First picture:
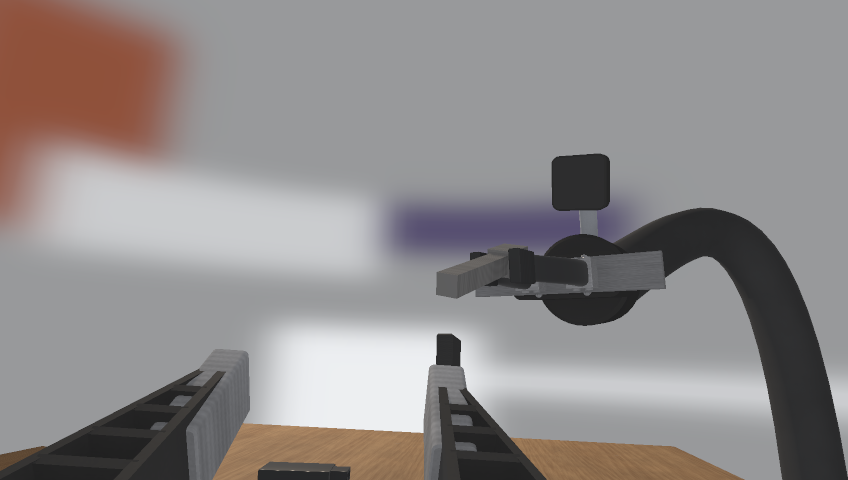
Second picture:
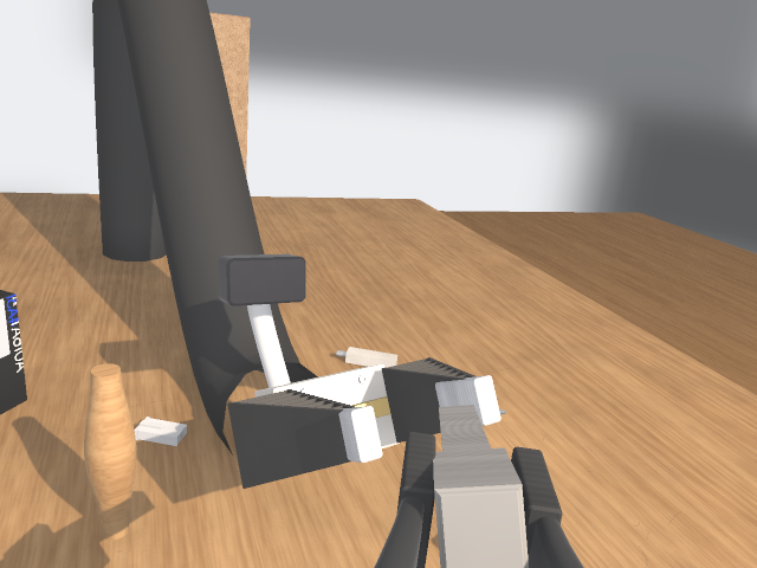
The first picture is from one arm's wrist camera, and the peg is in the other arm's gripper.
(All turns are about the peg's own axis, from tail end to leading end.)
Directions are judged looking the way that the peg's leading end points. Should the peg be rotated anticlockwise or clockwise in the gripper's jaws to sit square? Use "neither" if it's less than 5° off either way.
clockwise
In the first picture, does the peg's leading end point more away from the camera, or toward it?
toward
